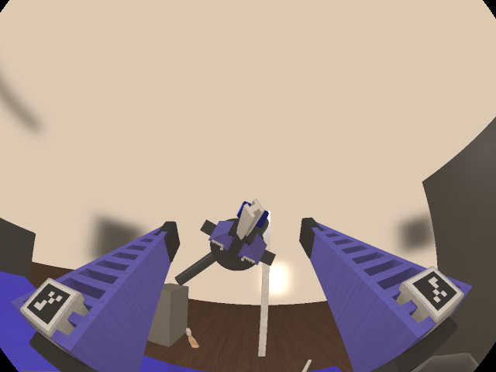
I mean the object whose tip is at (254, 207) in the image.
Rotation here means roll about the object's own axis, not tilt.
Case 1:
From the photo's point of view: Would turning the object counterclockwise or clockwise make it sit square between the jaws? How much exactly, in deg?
counterclockwise, 31.7°
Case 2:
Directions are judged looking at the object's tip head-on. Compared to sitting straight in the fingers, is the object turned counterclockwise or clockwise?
clockwise
